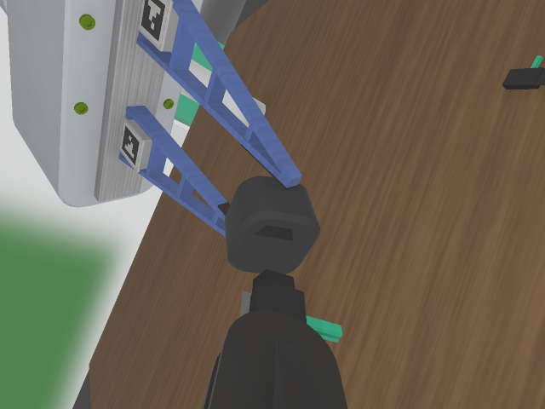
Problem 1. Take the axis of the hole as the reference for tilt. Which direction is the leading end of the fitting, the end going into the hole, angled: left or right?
right
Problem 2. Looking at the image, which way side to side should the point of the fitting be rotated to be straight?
Left
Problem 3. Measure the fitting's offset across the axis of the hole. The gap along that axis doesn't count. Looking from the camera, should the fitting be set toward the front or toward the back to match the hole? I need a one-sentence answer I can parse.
It should be set toward the front.
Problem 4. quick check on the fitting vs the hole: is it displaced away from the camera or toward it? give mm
away from the camera, 3.8 mm
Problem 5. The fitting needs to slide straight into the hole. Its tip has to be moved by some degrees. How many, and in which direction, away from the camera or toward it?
17 degrees, toward the camera.
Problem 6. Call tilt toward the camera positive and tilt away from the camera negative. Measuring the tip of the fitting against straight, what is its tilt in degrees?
-17°
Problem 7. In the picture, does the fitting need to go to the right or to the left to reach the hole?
It needs to go to the right.
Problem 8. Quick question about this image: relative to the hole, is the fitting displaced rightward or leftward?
It's displaced leftward.
